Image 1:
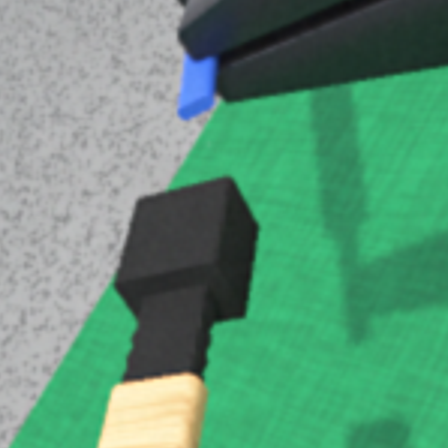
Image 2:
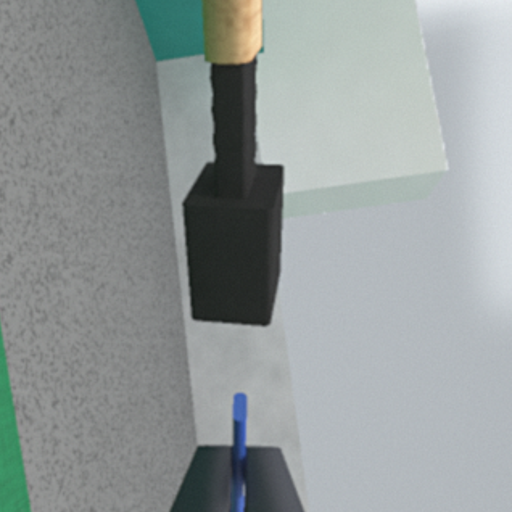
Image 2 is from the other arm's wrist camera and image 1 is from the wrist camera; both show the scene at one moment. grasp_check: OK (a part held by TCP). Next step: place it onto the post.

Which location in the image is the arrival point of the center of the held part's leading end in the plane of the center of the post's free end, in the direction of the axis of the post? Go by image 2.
(236, 414)
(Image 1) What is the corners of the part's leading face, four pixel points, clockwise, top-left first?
(134, 197), (231, 172), (261, 228), (167, 249)
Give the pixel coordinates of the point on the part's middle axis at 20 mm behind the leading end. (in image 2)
(236, 143)
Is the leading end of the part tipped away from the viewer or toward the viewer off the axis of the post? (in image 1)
toward
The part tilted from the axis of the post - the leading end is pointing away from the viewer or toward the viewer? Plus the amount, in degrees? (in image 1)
5.6 degrees toward
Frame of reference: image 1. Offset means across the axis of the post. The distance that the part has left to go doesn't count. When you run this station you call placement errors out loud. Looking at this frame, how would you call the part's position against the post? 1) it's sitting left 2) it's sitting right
2
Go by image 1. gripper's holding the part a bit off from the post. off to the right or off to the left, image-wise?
to the right
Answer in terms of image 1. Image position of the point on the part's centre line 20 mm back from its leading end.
(173, 329)
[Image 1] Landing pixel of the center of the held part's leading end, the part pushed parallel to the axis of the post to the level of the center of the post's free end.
(207, 105)
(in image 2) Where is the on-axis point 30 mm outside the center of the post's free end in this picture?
(243, 261)
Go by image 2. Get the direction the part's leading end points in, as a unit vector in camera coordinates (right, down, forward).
[0.01, 0.81, 0.59]
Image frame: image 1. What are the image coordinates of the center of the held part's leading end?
(198, 212)
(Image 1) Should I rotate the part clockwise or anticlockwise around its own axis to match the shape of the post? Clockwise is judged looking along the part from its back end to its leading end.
anticlockwise
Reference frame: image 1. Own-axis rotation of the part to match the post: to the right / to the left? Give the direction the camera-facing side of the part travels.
left
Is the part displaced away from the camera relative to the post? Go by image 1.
No
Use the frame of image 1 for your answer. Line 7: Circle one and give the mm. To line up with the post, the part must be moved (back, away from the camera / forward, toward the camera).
Back, away from the camera, 0.6 mm
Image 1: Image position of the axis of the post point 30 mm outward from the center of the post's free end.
(182, 235)
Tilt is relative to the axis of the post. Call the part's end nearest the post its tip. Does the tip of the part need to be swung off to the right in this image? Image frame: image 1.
No.
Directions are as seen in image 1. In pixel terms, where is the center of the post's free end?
(196, 108)
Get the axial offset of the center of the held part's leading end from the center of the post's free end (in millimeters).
25.8
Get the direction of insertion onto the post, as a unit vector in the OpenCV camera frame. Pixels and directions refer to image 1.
[0.10, -0.66, 0.74]
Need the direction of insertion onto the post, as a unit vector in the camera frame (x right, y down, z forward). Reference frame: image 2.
[-0.01, 0.73, 0.69]
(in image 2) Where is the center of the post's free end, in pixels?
(239, 406)
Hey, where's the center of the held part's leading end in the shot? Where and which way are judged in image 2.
(238, 295)
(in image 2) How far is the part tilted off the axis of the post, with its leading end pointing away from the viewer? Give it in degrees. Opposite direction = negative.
-7.1
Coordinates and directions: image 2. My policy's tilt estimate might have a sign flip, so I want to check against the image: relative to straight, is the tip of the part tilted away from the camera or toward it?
The tip is tilted toward the camera.
